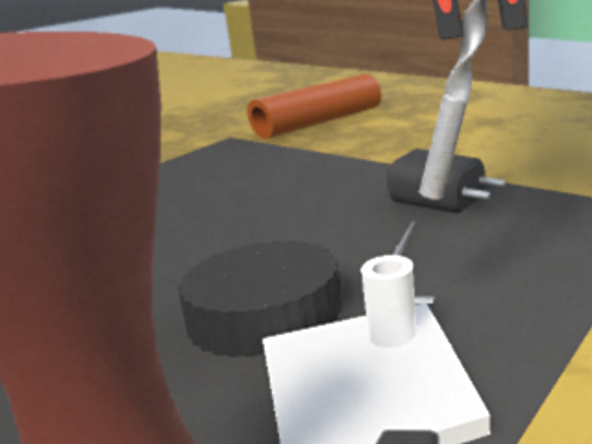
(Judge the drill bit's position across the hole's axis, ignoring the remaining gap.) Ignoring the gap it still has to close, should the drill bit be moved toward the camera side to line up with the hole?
Yes
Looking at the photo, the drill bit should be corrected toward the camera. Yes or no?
Yes
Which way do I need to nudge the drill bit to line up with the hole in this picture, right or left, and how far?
Left, 17.6 mm
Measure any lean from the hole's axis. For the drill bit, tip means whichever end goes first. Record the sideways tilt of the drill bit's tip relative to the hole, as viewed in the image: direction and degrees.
Left, 16°
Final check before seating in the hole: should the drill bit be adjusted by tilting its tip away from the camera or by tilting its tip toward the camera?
It should be adjusted by tilting its tip 4° away from the camera.
